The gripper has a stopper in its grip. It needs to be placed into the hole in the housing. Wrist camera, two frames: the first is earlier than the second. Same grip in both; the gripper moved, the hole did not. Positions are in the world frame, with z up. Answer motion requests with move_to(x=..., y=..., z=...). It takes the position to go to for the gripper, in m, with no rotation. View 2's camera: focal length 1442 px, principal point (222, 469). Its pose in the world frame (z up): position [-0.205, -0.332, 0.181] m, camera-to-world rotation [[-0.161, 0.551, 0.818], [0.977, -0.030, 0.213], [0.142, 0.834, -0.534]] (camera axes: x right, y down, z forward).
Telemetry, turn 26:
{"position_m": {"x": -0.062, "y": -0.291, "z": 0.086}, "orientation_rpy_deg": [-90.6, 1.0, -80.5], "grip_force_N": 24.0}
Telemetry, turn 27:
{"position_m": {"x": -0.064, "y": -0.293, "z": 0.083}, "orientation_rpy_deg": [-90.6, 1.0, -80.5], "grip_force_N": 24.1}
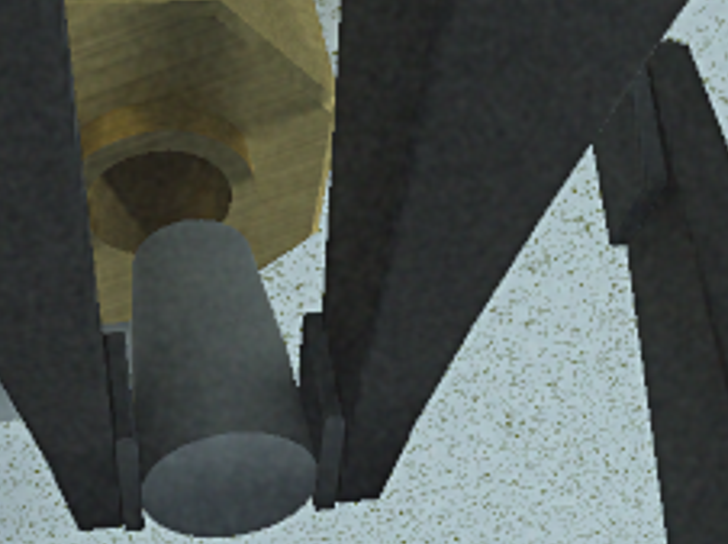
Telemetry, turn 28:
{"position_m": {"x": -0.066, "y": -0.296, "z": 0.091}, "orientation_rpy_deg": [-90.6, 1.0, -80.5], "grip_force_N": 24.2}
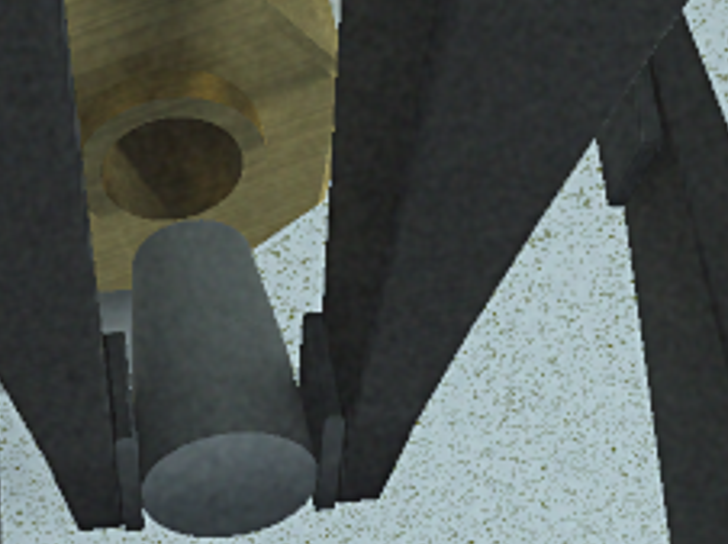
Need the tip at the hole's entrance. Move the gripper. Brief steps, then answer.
Now at {"x": -0.066, "y": -0.296, "z": 0.091}
Move by {"x": 0.005, "y": 0.001, "z": -0.021}
x: -0.066 + 0.005 = -0.061
y: -0.296 + 0.001 = -0.295
z: 0.091 - 0.021 = 0.070
Answer: move_to(x=-0.061, y=-0.295, z=0.070)
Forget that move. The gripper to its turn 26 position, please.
move_to(x=-0.062, y=-0.291, z=0.086)
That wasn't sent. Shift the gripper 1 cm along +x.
move_to(x=-0.056, y=-0.296, z=0.091)
